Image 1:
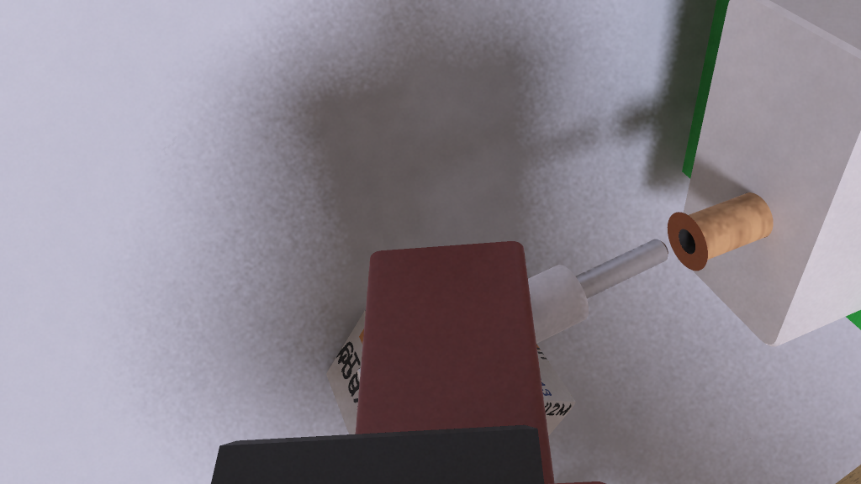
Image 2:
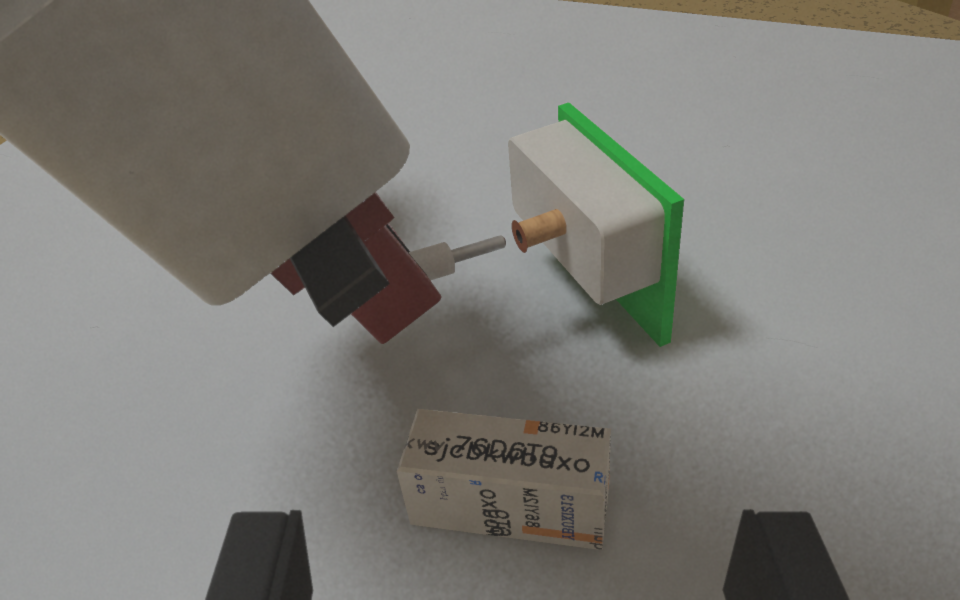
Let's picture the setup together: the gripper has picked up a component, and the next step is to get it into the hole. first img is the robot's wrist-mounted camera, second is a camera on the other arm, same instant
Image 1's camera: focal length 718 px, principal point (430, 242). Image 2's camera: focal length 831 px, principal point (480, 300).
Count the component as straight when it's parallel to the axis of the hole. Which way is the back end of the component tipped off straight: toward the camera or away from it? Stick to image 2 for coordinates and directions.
The back end is tipped toward the camera.
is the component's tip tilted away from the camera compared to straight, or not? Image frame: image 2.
yes
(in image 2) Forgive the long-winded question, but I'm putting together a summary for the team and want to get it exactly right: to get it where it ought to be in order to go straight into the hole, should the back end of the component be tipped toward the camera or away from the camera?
Away
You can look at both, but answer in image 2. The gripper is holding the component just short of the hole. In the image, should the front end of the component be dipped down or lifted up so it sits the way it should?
up
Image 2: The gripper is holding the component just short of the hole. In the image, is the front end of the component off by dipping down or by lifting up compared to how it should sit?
down
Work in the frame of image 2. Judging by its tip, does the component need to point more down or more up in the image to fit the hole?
up
